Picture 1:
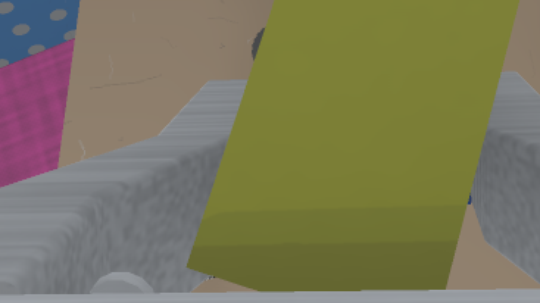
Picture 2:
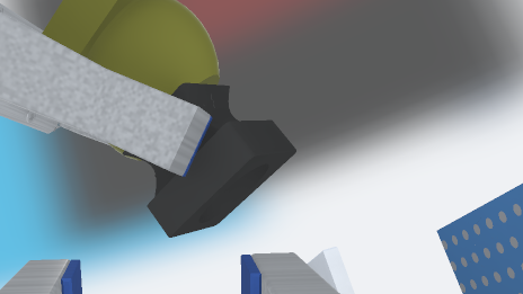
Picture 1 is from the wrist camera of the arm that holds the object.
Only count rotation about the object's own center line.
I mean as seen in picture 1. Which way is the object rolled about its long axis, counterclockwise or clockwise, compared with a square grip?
clockwise
